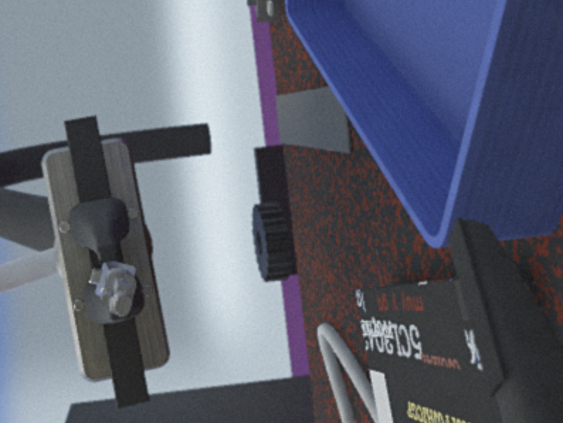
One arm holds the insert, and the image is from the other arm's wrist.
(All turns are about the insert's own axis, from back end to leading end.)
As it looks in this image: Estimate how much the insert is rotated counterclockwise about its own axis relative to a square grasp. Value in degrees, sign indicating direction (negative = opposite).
-26

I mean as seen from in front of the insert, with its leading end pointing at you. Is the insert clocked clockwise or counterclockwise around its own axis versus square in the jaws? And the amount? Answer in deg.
Clockwise, 26 deg
